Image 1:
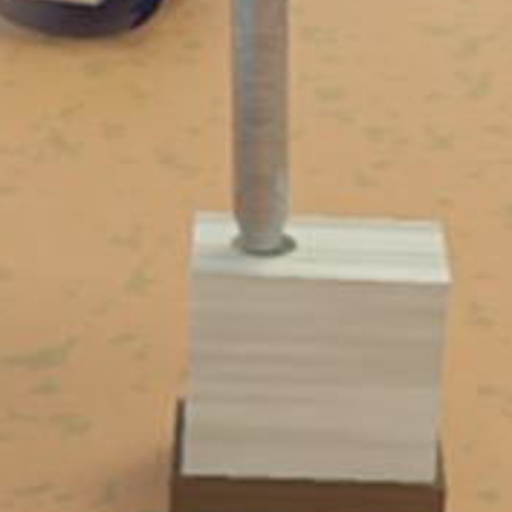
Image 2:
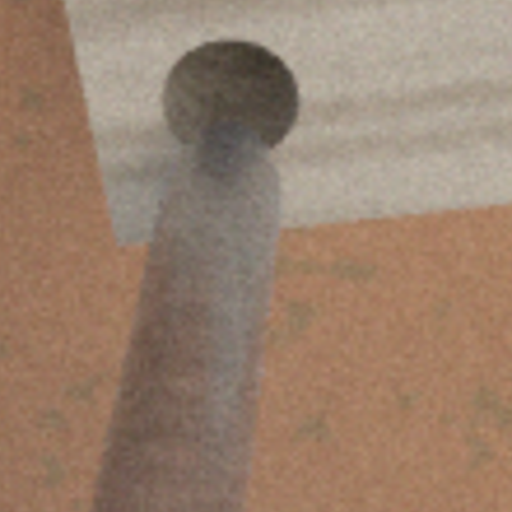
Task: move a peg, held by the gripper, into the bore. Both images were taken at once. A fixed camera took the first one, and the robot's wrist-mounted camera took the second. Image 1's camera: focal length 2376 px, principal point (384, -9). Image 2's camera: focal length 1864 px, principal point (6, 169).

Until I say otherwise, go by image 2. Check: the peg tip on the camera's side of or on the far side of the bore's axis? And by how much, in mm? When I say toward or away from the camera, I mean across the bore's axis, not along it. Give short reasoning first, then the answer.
Image 2: tip at (229, 154), bore at (230, 101)
Image 1: tip at (261, 242), bore at (264, 243)
Let g be the gap along the axis, d the offset away from image 2's camera, and s the offset to the right in image 2
s ≈ 0.2 mm
In image 2 it looks 4.3 mm out along the axis: 0.46 g + 0.89 d = 4.3
In image 1 it looks 0.2 mm out along the axis: 0.91 g - 0.4 d - 0.08 s = 0.2
Solving: g = 1.9 mm, d = 3.8 mm
Answer: far side, 3.8 mm

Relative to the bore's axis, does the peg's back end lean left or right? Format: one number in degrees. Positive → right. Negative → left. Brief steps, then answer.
Tip at (229, 154)
30 mm back along its center line: (191, 375)
If it were straight, that would be at (214, 372)
The difference has a component of 22.7 px left
At about 14.93 px/mm, that's 22.7 / 14.93 = 1.5 mm
Its back end leans asin(1.5 / 30) = 3° that way, so its tip points right
Answer: -3

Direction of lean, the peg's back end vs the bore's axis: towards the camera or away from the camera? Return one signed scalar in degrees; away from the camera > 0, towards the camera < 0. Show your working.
If it were straight, the peg would be seen about 29° from end-on
It's seen about 30° from end-on
Its back end leans 30 - 29 = 1° away from the camera, so its tip points towards the camera
Answer: 1
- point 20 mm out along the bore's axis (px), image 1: (270, 130)
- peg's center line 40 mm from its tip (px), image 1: (259, 10)
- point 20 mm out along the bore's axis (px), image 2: (220, 230)
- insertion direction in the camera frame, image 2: [0.14, -0.50, 0.86]
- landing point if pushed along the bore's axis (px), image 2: (229, 143)
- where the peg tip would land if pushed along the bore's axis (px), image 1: (260, 253)
